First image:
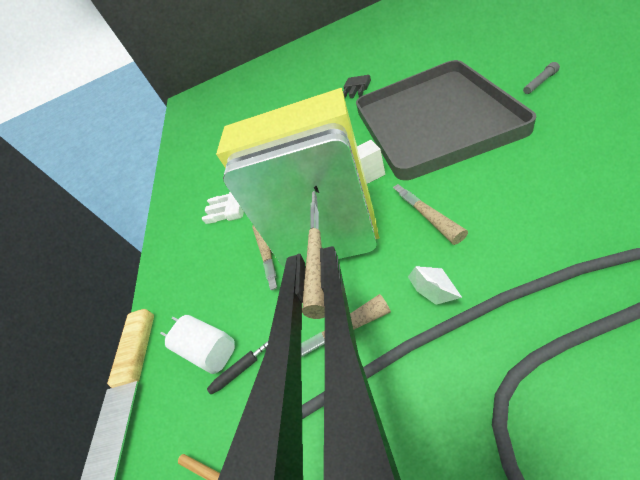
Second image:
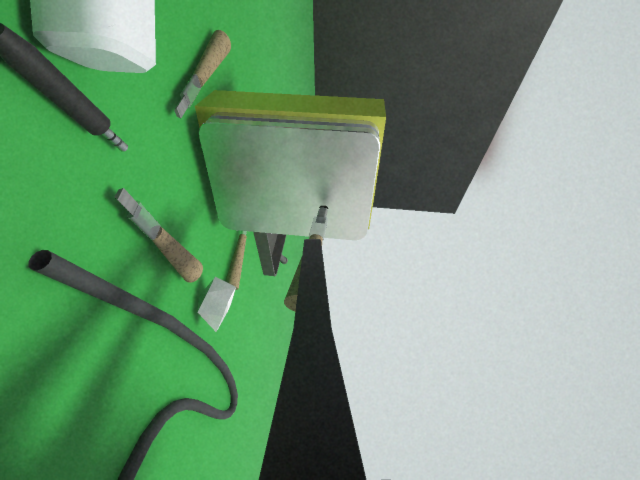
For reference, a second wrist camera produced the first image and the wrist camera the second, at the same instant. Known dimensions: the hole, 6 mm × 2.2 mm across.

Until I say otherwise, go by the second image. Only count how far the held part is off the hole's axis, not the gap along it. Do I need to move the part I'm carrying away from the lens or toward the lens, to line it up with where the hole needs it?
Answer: I need to move it away from the lens.

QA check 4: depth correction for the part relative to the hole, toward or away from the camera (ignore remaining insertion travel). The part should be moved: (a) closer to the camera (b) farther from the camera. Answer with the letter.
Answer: b

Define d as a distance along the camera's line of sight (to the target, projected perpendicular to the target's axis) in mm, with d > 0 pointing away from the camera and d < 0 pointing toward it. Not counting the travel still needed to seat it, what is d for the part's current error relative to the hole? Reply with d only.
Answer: -1
